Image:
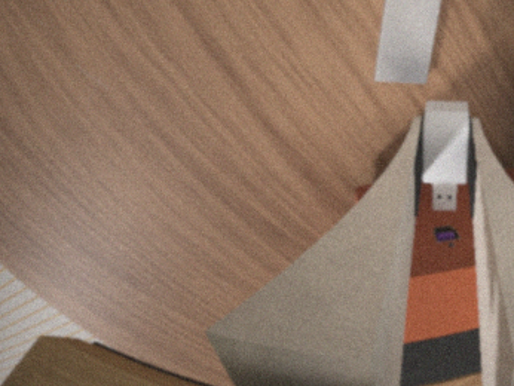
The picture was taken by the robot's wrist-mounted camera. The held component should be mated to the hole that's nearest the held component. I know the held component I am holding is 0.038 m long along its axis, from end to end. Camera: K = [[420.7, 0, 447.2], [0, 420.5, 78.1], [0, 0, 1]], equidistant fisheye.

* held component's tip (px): [444, 204]
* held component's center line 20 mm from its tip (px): [445, 155]
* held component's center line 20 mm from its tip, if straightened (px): [449, 158]
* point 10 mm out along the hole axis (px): [448, 213]
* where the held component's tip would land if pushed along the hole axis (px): [441, 229]
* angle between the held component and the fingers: 90 degrees

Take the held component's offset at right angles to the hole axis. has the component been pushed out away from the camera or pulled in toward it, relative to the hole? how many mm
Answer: pushed out away from the camera, 2.1 mm

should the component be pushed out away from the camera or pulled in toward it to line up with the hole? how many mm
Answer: pulled in toward the camera, 2.1 mm
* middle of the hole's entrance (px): [445, 233]

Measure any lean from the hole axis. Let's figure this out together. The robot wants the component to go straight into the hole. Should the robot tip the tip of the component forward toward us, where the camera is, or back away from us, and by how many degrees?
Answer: Back away from us, 4 degrees.

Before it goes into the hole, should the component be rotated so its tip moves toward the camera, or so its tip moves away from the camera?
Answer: It should be rotated so its tip moves away from the camera.
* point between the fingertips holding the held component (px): [445, 137]

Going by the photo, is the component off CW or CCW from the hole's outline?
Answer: It's off 19° CW.

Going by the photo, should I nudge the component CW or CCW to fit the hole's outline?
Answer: Nudge it 19° CCW.

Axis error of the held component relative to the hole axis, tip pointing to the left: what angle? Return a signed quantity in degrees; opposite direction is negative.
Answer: -4

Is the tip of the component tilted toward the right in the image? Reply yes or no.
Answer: yes

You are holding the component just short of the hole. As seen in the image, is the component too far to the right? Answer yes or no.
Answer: No

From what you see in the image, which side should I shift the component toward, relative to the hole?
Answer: The right
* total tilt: 6 degrees
